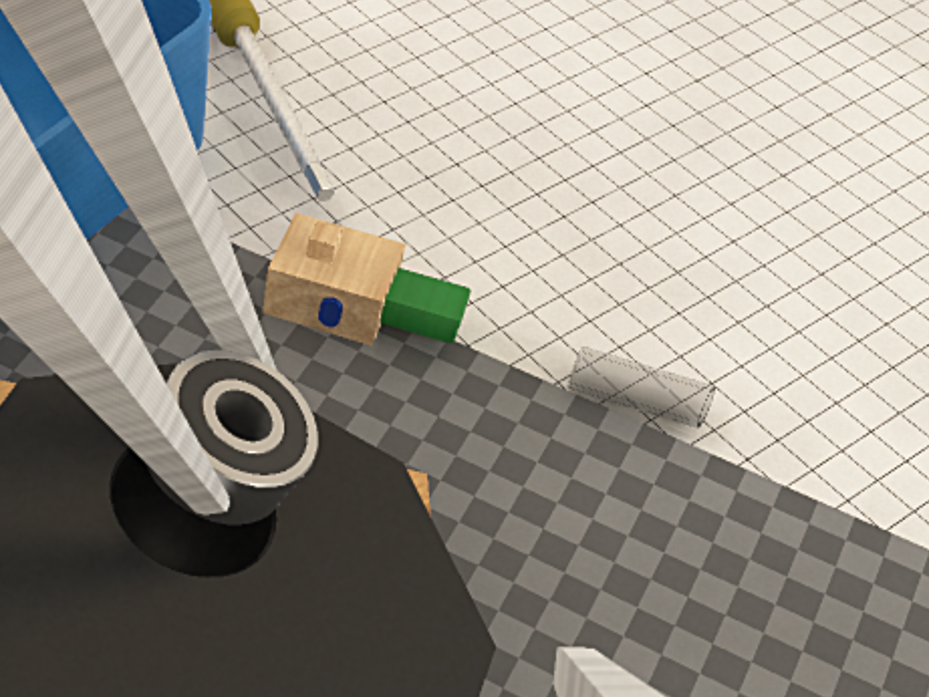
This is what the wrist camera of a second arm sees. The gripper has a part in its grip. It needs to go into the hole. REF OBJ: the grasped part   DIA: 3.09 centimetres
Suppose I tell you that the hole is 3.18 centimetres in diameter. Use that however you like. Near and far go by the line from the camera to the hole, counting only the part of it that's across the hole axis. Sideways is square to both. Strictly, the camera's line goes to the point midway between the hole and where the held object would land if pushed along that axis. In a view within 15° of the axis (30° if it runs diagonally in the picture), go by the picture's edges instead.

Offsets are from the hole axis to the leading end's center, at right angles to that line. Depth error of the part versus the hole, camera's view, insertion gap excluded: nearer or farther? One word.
farther

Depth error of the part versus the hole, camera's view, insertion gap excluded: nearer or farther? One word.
farther

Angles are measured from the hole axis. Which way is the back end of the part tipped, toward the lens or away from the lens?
Away from the lens

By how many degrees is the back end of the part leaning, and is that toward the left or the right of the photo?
5°, toward the right.

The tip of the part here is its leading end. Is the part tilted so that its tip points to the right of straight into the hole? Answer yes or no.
no

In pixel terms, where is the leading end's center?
[215, 456]

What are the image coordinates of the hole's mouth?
[194, 502]

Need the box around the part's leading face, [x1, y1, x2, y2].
[140, 391, 286, 524]

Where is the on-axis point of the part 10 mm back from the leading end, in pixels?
[236, 425]

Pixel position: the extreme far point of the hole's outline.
[224, 446]

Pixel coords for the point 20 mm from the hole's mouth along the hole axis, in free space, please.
[228, 439]

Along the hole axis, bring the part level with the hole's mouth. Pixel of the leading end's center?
[210, 464]

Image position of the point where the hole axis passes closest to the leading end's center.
[198, 494]

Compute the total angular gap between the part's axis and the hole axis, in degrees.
6 degrees
